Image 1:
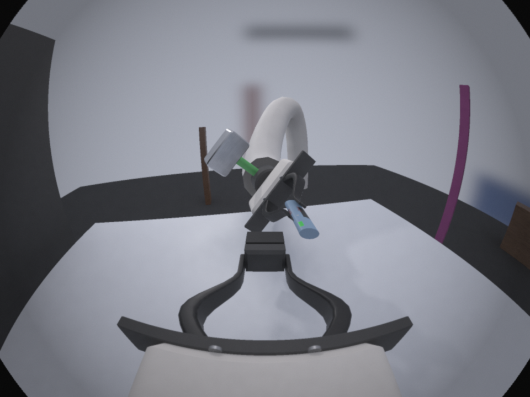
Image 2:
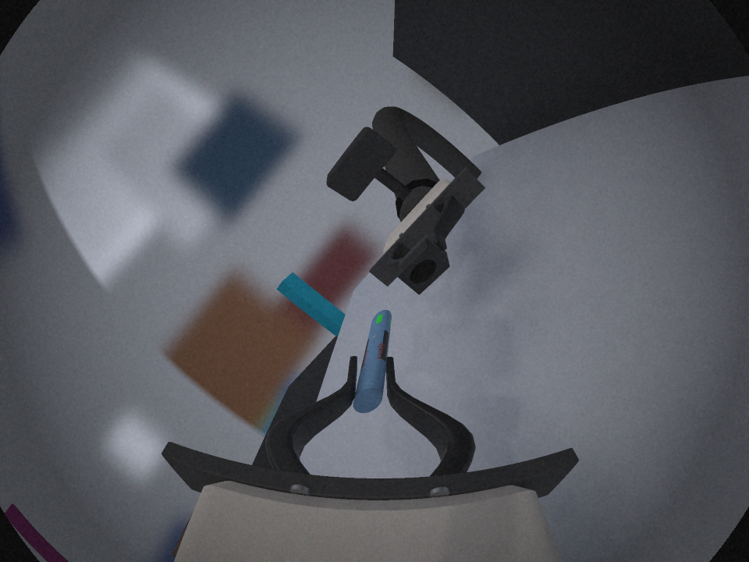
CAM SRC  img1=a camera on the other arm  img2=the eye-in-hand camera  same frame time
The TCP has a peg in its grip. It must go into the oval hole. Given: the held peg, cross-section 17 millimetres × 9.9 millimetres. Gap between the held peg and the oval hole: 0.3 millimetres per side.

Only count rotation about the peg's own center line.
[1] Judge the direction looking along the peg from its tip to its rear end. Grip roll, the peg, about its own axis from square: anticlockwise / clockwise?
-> Anticlockwise
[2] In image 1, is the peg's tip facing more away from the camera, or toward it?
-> Toward
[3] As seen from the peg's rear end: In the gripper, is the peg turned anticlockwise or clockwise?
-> Clockwise
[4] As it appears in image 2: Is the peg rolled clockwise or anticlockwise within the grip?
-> Clockwise
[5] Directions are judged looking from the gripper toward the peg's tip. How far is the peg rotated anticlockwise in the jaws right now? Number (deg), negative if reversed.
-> -26
